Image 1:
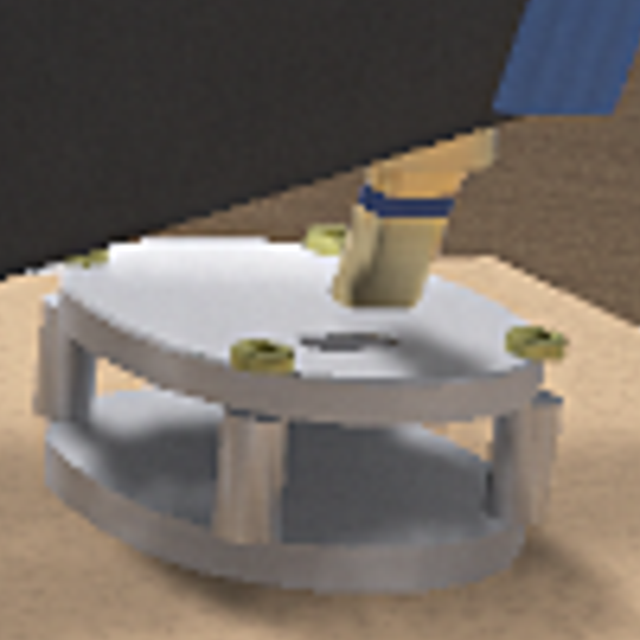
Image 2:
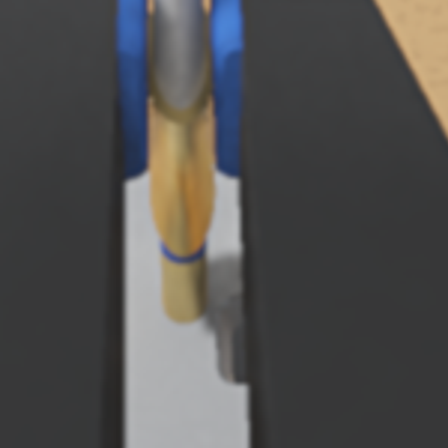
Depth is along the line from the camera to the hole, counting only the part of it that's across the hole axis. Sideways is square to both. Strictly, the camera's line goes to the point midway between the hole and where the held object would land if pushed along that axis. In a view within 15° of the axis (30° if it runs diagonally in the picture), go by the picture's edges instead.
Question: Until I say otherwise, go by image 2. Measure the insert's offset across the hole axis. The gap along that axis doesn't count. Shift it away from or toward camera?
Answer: Toward
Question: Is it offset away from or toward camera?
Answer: Away
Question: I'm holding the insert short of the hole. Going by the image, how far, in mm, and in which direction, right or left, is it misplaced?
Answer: 2 mm, left
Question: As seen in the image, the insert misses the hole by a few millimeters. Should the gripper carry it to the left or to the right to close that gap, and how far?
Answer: To the right, 2 mm
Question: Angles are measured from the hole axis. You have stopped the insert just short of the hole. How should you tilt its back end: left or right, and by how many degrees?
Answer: Left, 16.8°
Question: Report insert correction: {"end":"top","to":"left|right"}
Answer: {"end":"top","to":"left"}
